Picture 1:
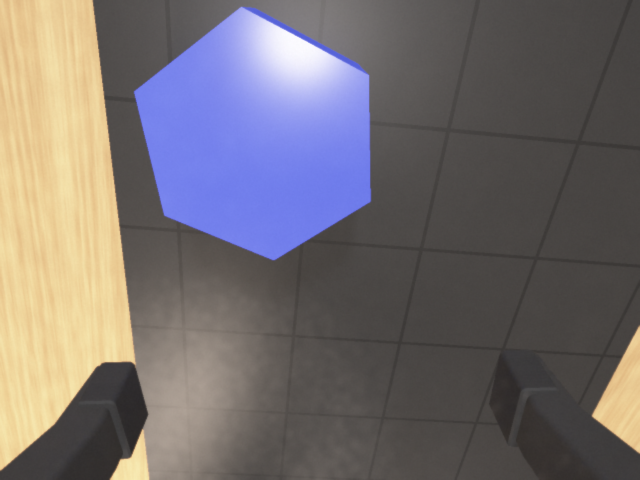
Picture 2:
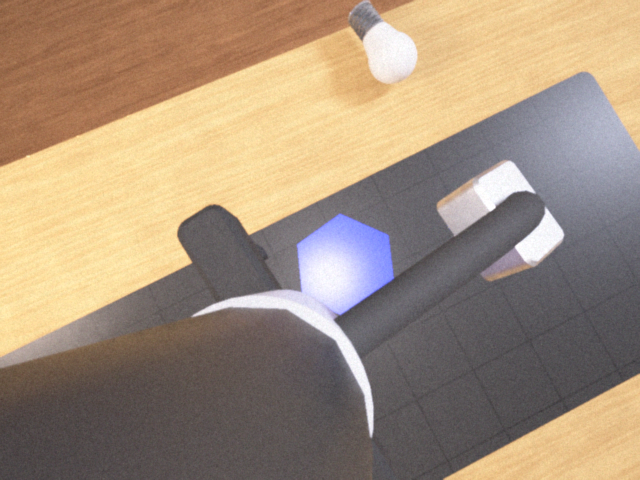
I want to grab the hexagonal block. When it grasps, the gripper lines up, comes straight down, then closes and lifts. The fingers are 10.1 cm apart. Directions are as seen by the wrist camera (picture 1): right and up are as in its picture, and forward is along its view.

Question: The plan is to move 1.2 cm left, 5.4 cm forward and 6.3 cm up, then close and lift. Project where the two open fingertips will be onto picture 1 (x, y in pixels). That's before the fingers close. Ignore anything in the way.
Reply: [165, 188] and [412, 182]

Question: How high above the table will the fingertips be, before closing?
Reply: 1.1 cm

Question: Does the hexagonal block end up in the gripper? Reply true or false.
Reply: true
